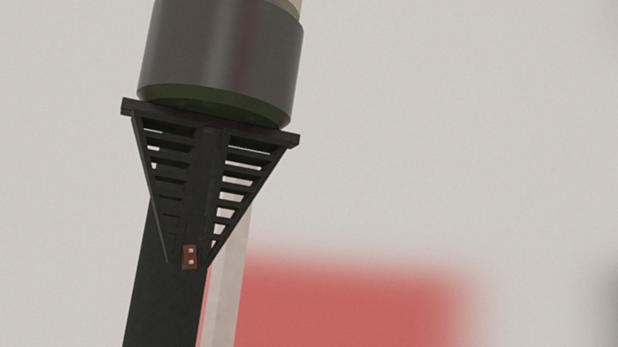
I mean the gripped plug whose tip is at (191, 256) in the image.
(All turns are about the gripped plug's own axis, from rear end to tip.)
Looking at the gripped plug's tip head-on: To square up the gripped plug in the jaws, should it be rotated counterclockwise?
No

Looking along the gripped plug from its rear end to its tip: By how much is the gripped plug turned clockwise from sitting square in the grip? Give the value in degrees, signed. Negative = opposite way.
11.3

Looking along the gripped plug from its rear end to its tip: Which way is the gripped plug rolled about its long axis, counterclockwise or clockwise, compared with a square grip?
Clockwise

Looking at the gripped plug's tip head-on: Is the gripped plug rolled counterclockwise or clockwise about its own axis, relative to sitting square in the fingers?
Counterclockwise
